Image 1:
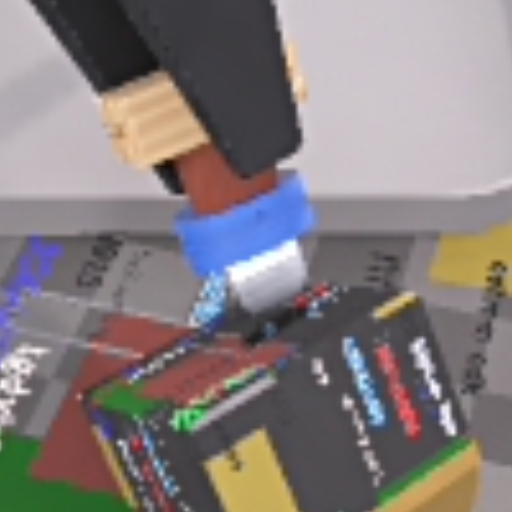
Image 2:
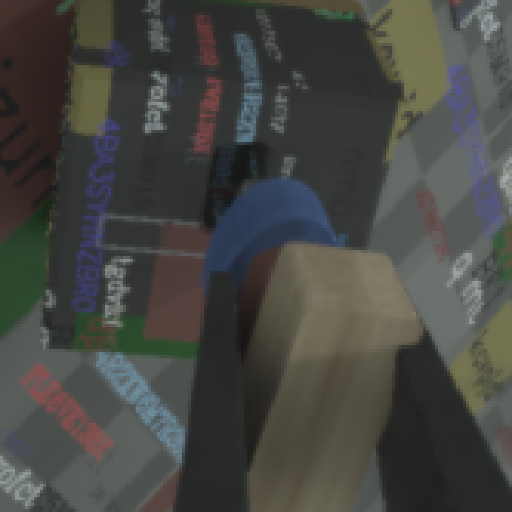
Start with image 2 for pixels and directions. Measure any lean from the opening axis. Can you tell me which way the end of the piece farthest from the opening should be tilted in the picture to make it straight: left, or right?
Left
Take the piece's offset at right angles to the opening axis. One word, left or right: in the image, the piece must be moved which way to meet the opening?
left
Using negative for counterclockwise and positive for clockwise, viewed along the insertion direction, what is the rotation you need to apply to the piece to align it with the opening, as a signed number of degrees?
-5.7°
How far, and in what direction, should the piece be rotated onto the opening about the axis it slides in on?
5.7 degrees counterclockwise
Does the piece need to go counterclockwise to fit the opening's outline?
Yes
